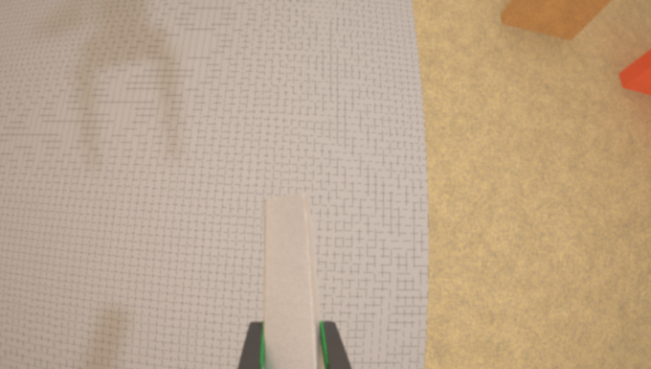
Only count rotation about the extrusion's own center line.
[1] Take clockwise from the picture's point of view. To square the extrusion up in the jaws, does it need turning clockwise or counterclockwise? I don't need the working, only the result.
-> clockwise
